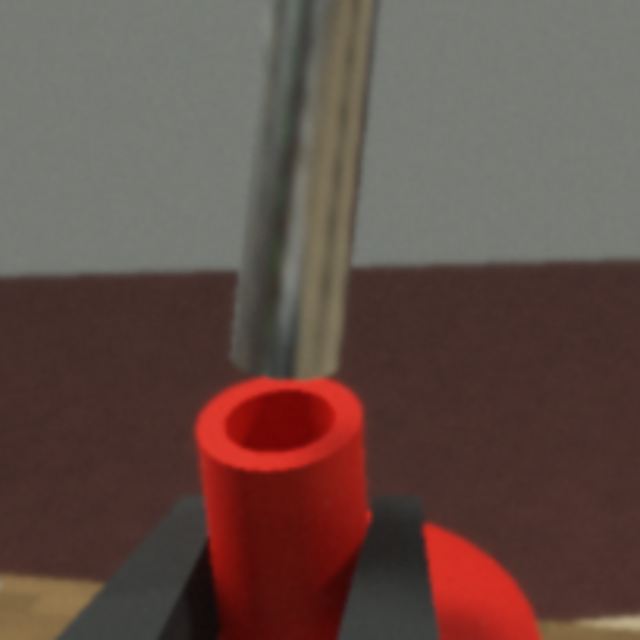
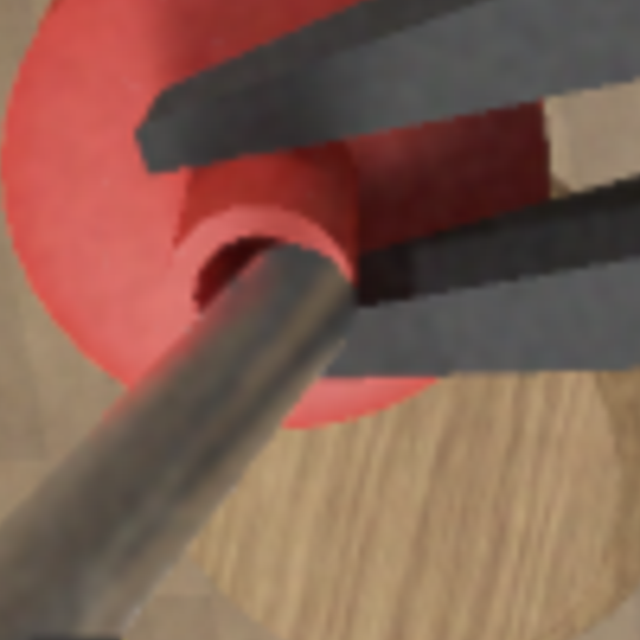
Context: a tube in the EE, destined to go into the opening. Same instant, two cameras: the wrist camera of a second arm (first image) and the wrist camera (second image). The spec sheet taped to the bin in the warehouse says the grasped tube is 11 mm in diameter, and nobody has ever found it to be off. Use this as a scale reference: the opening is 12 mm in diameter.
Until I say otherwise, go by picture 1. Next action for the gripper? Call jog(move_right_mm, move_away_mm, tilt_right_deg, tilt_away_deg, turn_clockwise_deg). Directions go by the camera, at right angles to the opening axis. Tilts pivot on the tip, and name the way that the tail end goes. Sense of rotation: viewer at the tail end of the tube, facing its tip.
jog(-1.1, 5.1, -10, -8, 0)
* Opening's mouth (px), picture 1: [279, 420]
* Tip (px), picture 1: [286, 358]
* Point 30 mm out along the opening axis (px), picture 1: [258, 168]
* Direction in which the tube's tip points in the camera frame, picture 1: [-0.14, 0.96, 0.22]
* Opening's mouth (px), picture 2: [258, 295]
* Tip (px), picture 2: [295, 304]
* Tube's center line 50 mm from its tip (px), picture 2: [126, 502]
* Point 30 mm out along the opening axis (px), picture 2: [238, 430]
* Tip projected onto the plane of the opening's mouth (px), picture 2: [300, 261]
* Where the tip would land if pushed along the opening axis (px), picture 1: [293, 446]
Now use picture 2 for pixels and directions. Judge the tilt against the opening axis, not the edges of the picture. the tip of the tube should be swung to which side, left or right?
left
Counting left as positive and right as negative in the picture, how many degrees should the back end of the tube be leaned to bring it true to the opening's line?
-12°
